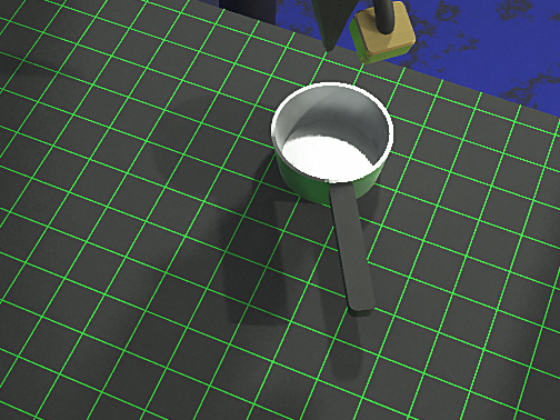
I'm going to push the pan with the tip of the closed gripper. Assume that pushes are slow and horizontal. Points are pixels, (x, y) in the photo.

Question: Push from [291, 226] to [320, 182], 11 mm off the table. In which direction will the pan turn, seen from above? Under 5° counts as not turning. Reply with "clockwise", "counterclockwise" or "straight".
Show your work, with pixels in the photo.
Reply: In the photo, it goes mostly up.
The center of mass is at [332, 158]. Projected to the push's height, it's at [331, 163].
The push's line passes through the center of mass.
Pushing up, through the center of mass, slides it with almost no turn.
Answer: straight
